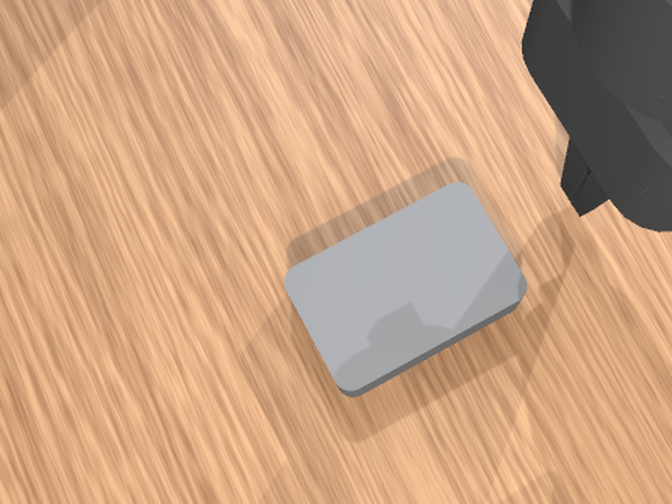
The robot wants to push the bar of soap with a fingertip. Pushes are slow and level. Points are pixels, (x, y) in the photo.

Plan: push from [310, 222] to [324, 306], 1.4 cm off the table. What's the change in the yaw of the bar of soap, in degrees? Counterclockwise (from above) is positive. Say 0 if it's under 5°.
27
